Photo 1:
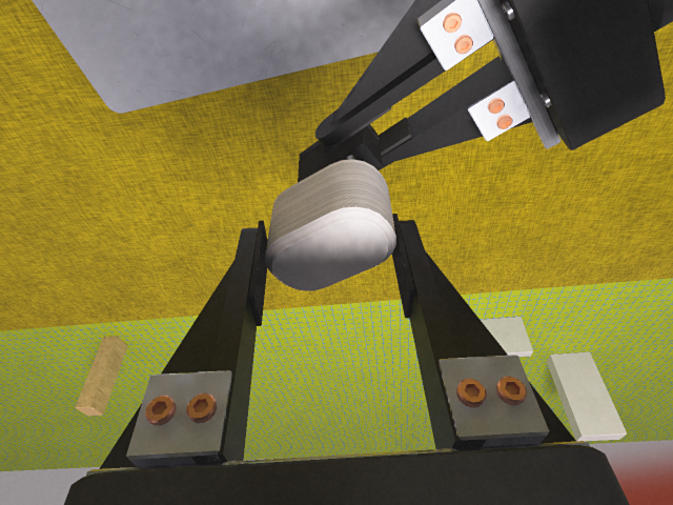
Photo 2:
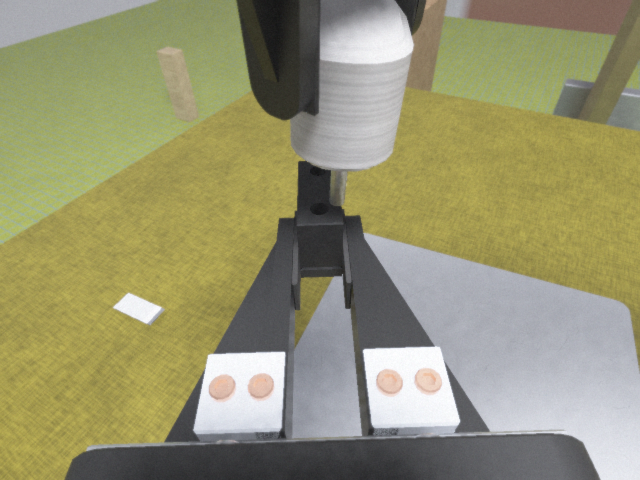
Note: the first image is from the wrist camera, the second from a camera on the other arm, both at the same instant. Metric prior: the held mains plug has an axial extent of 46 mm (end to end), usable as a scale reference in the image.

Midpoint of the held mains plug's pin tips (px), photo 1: (329, 171)
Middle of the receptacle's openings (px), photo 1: (339, 177)
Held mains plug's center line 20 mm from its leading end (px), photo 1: (329, 204)
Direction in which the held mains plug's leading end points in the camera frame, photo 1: [-0.01, -0.71, 0.71]
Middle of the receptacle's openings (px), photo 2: (318, 188)
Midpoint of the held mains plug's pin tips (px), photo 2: (338, 182)
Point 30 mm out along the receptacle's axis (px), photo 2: (315, 93)
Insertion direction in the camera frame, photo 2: [0.02, 0.71, 0.70]
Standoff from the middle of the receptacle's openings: 2 mm
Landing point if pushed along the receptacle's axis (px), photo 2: (338, 188)
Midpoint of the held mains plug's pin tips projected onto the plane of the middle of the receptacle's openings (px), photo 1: (329, 167)
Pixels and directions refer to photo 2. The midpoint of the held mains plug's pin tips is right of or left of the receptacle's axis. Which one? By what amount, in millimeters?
6 mm right
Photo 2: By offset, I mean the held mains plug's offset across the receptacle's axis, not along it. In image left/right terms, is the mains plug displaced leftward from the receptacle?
No
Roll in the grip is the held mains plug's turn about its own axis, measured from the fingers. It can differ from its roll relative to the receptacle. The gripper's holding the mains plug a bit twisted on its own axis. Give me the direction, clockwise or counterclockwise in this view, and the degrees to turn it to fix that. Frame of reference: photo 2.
Clockwise, 31.1°
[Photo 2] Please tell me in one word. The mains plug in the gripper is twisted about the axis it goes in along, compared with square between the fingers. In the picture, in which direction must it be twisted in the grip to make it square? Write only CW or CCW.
CW
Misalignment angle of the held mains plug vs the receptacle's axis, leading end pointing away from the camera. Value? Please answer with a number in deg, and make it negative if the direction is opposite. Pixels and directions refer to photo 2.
1.2
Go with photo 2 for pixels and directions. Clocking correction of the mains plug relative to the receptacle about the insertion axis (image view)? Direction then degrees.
CCW 5.6 deg
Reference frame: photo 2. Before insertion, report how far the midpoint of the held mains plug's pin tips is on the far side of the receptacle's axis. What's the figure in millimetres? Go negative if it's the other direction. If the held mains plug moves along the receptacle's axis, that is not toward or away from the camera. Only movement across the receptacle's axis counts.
0
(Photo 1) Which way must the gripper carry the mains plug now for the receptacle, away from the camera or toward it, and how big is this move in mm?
Away from the camera, 5 mm.
